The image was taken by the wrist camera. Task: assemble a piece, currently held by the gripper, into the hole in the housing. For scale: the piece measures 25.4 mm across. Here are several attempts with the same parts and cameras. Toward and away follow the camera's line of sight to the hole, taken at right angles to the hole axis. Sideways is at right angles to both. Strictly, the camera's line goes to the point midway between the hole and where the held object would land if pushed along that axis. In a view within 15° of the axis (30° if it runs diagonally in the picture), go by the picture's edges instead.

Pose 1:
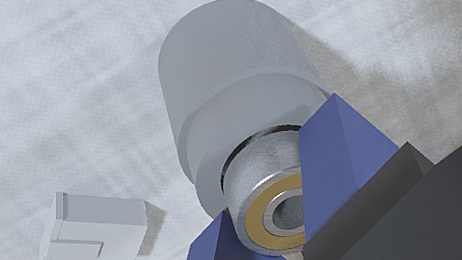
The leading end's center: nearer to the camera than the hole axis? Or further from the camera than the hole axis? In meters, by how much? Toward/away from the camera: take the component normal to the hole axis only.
nearer, 0.0002 m
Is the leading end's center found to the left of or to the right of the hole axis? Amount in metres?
left, 0.0001 m
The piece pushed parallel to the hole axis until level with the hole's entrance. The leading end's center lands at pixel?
(275, 170)

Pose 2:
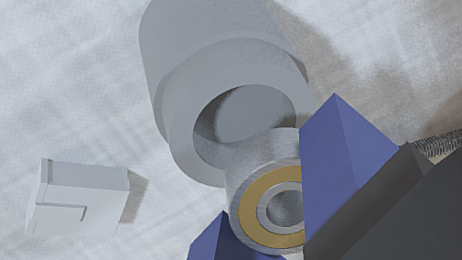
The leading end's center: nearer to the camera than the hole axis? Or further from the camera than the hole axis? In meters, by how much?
further, 0.0041 m
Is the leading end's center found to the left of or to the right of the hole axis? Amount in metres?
right, 0.0032 m
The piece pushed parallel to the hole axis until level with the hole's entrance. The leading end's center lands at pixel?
(262, 135)

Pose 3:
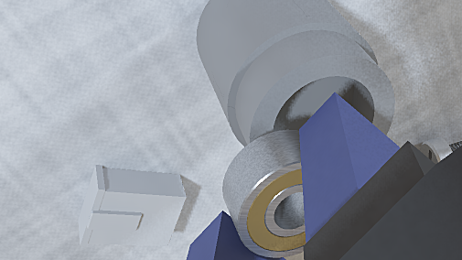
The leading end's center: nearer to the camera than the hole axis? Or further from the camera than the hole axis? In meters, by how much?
further, 0.0008 m
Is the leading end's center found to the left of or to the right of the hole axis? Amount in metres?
left, 0.0159 m
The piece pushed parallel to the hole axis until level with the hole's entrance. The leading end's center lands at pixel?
(268, 160)

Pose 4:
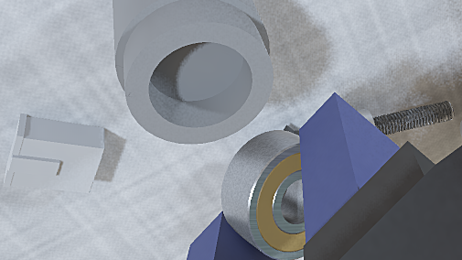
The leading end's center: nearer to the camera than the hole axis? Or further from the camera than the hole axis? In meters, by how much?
further, 0.0122 m
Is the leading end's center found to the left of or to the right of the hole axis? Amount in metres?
right, 0.0093 m
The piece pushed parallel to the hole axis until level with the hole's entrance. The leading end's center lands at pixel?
(246, 112)

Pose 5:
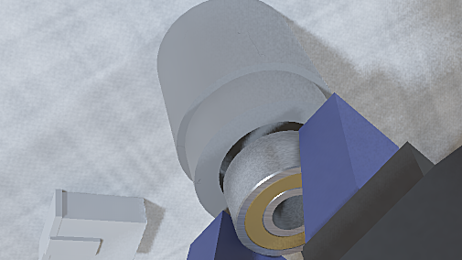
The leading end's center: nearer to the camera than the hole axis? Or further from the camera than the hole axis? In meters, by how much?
0.0000 m
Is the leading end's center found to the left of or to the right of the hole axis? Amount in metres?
0.0000 m
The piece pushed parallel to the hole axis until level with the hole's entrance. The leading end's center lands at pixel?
(274, 167)

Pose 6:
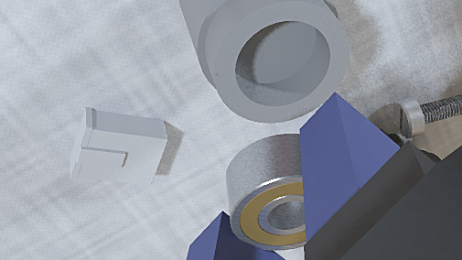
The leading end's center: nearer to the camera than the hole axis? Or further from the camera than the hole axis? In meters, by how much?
further, 0.0058 m
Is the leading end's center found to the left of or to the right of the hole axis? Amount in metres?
left, 0.0120 m
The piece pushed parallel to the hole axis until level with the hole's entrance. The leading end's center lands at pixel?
(250, 101)

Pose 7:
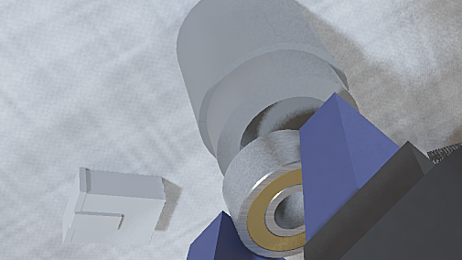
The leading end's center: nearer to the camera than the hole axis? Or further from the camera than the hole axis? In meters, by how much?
nearer, 0.0026 m
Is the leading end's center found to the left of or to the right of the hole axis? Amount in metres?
left, 0.0068 m
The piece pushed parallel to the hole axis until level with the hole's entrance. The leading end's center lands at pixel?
(262, 145)
